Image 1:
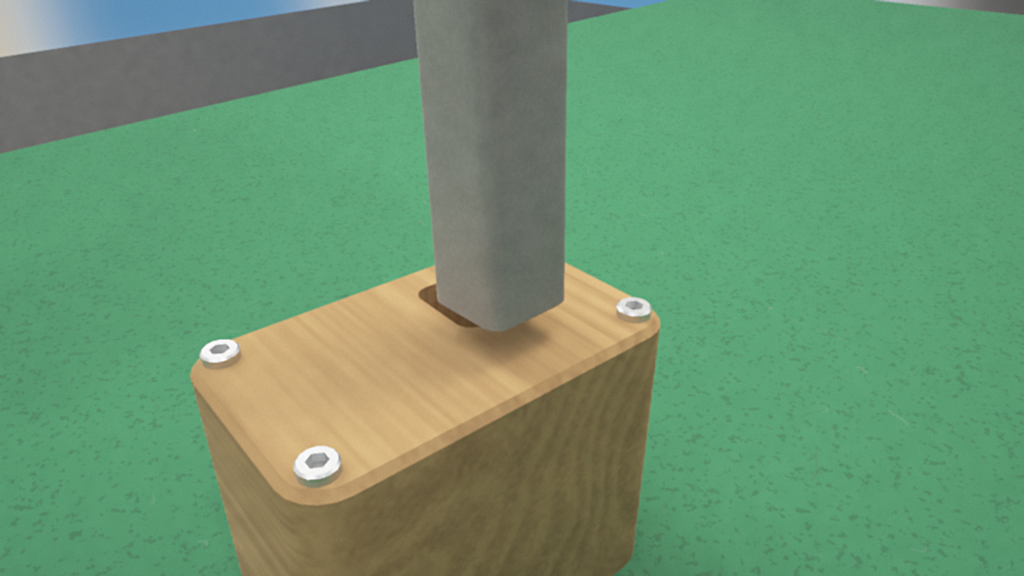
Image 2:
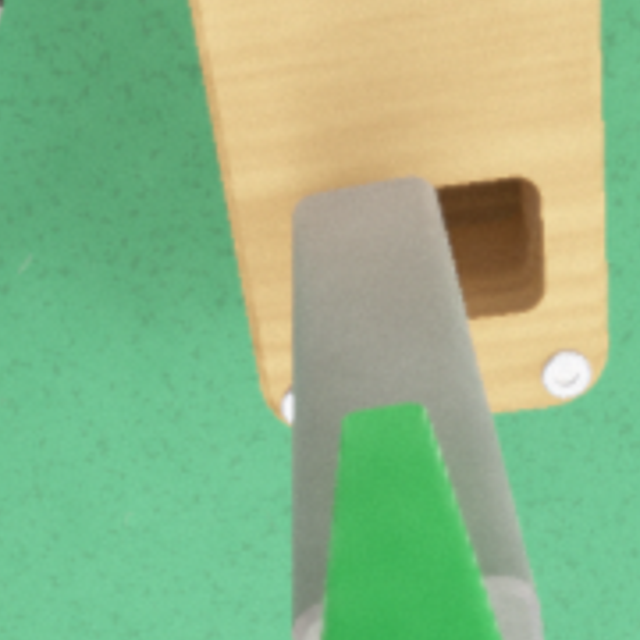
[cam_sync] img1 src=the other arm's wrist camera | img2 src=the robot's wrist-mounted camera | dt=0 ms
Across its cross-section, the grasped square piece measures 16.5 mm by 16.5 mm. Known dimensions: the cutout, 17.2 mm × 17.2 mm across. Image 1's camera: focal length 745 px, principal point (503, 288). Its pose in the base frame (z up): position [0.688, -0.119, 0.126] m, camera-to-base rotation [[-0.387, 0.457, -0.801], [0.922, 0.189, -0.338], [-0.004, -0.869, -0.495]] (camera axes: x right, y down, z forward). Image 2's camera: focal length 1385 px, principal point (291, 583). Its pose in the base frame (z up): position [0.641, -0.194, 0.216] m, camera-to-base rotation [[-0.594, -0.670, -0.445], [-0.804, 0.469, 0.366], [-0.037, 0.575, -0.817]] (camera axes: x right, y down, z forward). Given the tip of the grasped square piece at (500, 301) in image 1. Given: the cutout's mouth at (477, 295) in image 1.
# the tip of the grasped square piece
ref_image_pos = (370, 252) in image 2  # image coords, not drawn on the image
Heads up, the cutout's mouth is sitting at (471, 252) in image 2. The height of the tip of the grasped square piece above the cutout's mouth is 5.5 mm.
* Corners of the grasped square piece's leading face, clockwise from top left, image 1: (436, 301), (504, 272), (565, 302), (496, 335)
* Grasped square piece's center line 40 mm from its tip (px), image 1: (492, 51)
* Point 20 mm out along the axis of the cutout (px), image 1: (474, 193)
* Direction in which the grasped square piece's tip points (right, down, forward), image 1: [0.03, 0.88, 0.47]
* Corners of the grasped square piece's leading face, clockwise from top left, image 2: (294, 201), (426, 176), (443, 300), (318, 322)
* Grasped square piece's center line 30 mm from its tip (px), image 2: (385, 366)
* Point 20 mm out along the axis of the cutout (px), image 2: (484, 323)
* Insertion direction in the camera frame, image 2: [0.04, -0.58, 0.82]
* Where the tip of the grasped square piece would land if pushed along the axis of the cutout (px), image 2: (370, 234)
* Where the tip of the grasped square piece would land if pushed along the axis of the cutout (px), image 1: (501, 329)
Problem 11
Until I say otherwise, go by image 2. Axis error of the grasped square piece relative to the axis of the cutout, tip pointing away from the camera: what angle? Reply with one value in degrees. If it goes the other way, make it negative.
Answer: 0.1
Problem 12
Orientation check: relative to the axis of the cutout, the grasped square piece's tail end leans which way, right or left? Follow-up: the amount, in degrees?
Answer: Right, 2.1 degrees
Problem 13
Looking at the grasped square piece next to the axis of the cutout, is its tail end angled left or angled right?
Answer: Right
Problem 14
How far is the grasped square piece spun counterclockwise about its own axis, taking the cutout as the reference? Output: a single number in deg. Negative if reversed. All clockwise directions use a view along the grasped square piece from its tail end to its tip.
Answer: 2.0
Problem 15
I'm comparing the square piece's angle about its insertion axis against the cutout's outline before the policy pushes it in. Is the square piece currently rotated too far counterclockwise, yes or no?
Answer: Yes.
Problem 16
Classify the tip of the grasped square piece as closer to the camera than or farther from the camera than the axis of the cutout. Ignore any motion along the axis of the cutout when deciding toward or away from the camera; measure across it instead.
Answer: Closer
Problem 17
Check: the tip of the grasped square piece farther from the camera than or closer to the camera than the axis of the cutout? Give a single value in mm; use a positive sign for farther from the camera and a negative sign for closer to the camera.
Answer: -3.9
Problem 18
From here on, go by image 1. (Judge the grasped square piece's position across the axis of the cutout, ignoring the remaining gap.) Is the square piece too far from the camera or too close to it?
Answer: Too close to the camera, by 11.6 mm.
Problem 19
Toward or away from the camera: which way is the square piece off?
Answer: Toward the camera
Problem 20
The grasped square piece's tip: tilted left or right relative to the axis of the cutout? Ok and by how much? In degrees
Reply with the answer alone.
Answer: Right, 1.4 degrees
